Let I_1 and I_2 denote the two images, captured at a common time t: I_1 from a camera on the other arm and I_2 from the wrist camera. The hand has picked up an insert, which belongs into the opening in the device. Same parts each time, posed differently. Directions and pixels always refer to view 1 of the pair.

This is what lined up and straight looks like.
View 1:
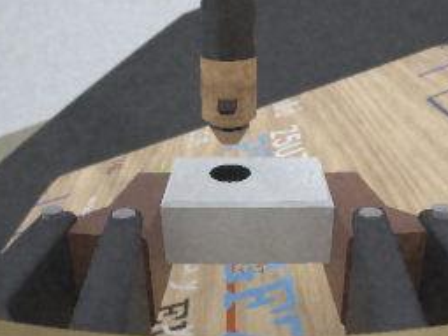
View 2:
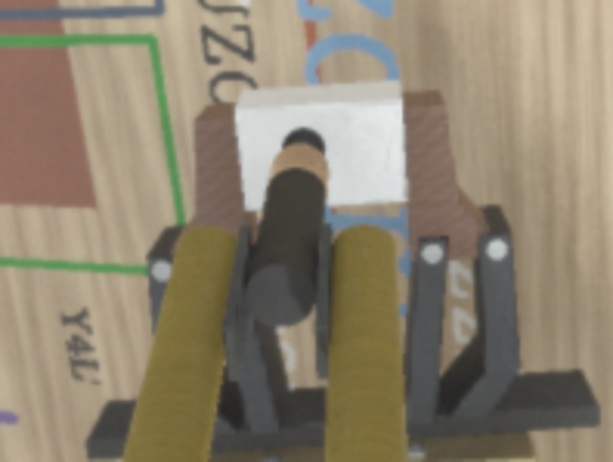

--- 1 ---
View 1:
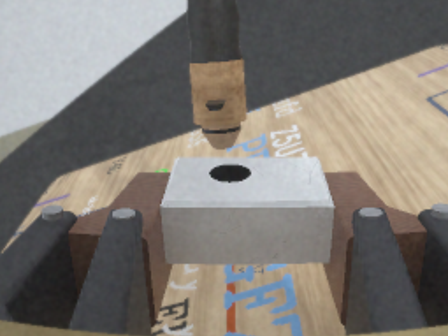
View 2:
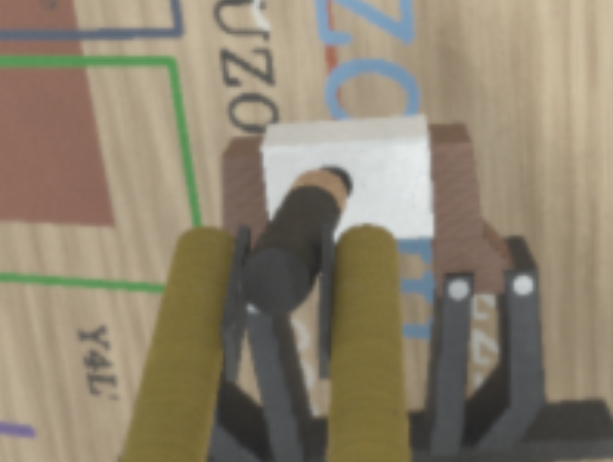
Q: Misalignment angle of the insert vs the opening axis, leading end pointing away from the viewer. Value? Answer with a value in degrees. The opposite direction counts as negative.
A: -10
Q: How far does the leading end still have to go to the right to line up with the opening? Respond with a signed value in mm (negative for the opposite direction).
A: 1.6
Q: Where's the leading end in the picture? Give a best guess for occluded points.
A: (223, 146)
